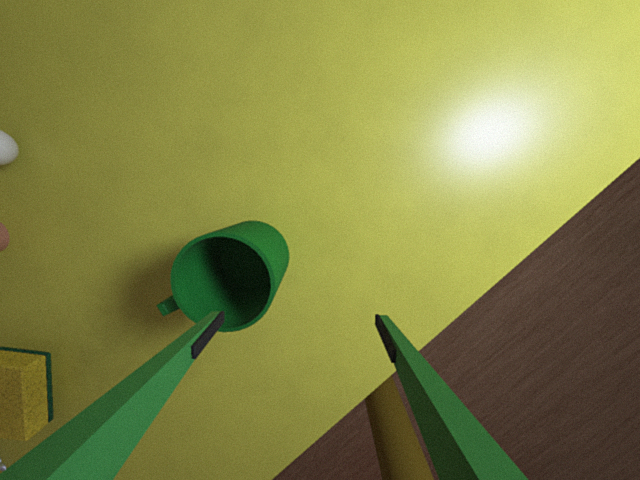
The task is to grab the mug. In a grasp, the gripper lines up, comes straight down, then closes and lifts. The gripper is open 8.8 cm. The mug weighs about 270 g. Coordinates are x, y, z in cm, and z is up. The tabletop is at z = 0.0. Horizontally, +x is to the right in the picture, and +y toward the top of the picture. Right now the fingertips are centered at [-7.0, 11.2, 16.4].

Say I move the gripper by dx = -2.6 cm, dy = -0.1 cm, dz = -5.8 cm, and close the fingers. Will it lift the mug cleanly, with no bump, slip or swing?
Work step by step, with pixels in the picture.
Open fingertips: [219, 283] and [327, 285]
Their height above the table: 10.5 cm
Way in: clear.
Between the pads: nothing. They close 0.3 cm short of it.
Answer: No
